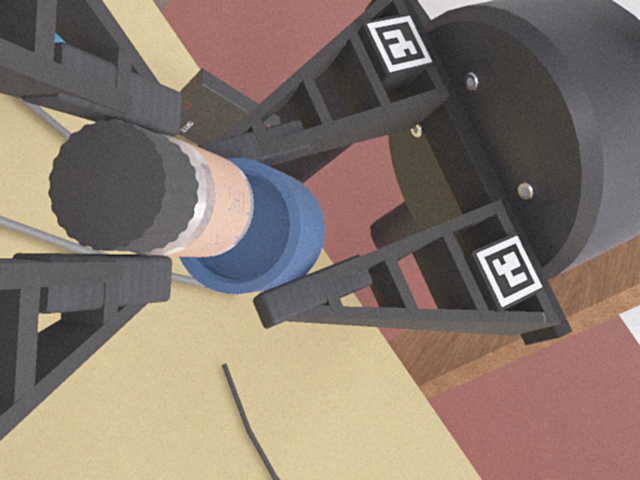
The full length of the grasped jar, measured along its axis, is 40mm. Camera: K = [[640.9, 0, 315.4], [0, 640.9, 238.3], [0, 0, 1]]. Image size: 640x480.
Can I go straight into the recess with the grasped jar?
Not yet. Move the grasped jar 0.0032 m toward the bottom of the picture and 0.0042 m to the near side. Then slide it straight in.
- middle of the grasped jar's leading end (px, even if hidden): (209, 206)
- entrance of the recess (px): (234, 225)
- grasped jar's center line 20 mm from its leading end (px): (166, 197)
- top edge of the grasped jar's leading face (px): (216, 166)
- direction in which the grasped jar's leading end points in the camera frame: [0.24, 0.04, 0.97]
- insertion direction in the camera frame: [0.24, 0.04, 0.97]
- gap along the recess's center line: 0.0060 m
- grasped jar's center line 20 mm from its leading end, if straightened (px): (166, 197)
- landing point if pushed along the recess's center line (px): (219, 208)
